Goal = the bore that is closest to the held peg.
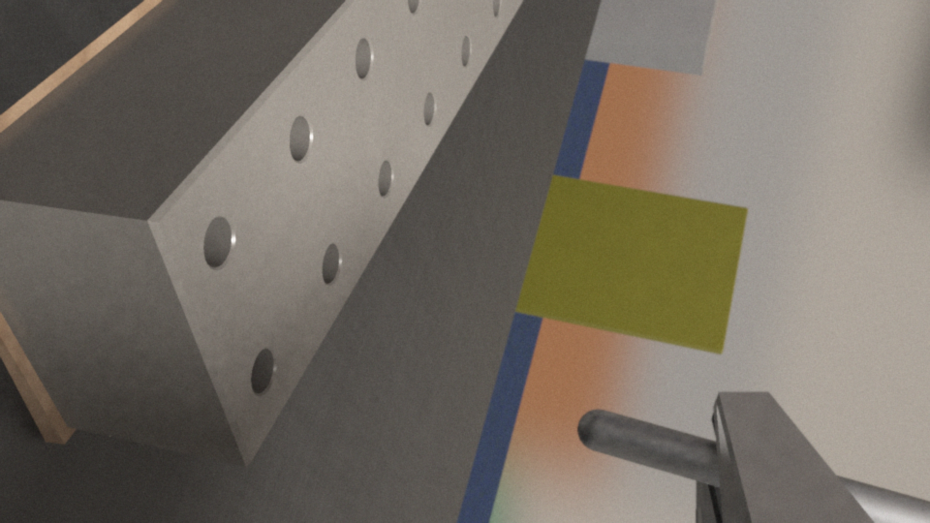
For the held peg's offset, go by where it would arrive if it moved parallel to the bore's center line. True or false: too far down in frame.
False

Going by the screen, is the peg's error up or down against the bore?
The error is up on the screen.

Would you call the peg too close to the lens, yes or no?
Yes

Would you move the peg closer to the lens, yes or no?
No

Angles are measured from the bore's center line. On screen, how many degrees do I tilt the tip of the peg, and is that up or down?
5°, down

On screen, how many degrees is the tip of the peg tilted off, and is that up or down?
5°, up

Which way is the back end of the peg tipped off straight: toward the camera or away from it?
The back end is tipped away from the camera.

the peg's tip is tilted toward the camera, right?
yes

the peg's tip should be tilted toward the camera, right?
no
